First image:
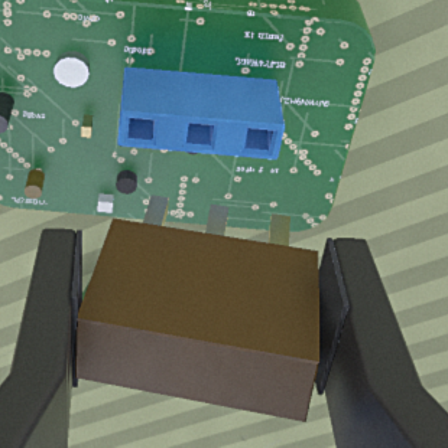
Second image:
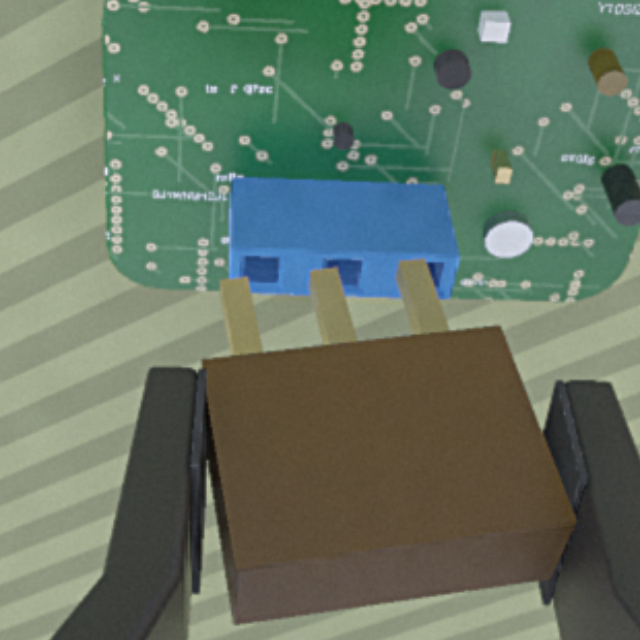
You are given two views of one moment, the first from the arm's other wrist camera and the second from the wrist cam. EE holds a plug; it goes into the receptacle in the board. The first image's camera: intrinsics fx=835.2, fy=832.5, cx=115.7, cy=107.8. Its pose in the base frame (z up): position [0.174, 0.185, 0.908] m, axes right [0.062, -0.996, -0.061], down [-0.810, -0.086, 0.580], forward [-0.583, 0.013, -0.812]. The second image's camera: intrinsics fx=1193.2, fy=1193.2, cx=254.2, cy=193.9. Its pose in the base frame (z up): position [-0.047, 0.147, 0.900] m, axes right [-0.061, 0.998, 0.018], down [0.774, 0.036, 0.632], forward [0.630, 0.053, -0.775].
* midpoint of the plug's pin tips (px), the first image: (218, 212)
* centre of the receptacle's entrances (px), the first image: (199, 136)
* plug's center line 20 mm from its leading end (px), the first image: (207, 277)
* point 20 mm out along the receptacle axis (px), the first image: (202, 202)
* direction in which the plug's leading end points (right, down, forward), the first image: [0.21, -0.47, 0.86]
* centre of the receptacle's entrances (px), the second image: (343, 275)
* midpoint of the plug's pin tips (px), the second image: (322, 277)
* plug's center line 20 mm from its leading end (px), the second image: (356, 402)
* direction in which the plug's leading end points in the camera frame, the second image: [-0.16, -0.71, 0.68]
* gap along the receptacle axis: 11.3 mm
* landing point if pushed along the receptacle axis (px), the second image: (317, 222)
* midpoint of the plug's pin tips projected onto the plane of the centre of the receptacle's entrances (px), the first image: (216, 176)
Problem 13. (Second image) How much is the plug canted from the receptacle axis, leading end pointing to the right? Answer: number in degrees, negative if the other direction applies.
-7.6
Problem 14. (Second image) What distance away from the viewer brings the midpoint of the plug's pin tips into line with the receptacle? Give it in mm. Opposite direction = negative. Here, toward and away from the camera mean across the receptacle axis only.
10.7
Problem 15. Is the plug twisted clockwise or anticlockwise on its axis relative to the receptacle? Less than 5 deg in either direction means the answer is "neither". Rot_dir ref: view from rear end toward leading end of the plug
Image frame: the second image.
neither
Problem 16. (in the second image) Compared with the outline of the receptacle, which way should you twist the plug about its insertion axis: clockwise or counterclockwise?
Twist it clockwise.
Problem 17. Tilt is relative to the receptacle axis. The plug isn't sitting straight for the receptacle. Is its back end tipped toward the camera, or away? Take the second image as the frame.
Away
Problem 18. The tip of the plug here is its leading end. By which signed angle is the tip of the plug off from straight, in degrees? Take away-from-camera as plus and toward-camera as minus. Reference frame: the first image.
+7.7°
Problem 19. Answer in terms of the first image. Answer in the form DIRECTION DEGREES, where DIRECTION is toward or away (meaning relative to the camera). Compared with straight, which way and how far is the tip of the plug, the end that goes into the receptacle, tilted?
away 7.7
